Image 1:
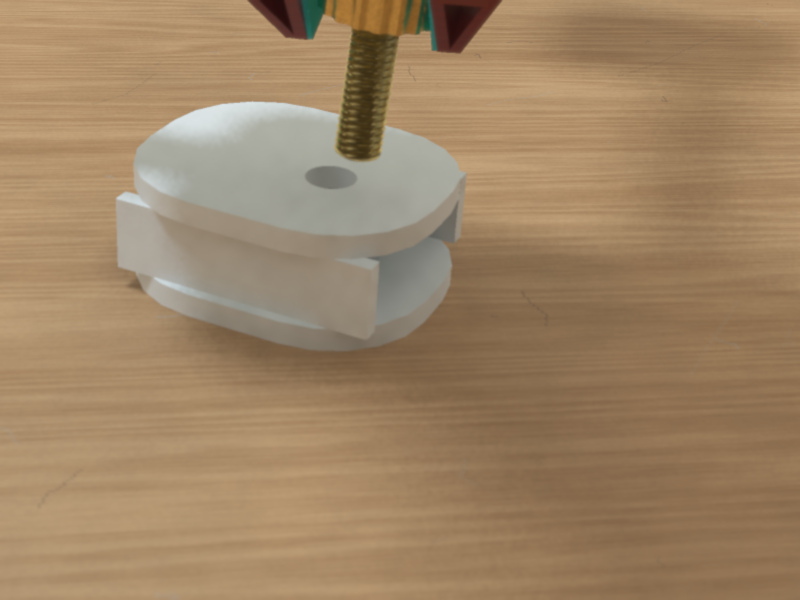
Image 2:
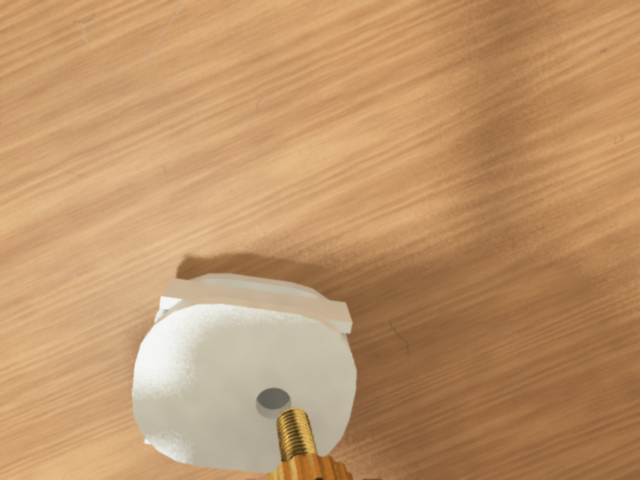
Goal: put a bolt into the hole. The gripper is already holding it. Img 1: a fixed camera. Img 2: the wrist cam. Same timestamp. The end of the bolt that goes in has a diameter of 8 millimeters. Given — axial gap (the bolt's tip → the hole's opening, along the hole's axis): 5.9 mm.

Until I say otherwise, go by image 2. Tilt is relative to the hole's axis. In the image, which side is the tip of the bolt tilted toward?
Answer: Left
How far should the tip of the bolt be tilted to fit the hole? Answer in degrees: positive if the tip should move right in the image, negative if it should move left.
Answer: +5°
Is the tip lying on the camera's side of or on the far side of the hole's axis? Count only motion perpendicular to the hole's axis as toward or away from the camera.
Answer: Far side
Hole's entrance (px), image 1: [331, 177]
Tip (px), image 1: [357, 152]
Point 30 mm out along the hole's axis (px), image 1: [340, 4]
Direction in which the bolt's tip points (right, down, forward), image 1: [-0.15, 0.84, 0.52]
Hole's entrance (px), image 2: [273, 403]
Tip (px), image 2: [292, 421]
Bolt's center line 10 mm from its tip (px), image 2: [297, 448]
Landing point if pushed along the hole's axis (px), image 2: [291, 406]
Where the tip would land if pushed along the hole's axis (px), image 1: [355, 184]
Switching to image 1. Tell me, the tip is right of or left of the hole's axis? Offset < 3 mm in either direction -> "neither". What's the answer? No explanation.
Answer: Right
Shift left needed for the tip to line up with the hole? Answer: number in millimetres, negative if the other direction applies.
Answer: 4
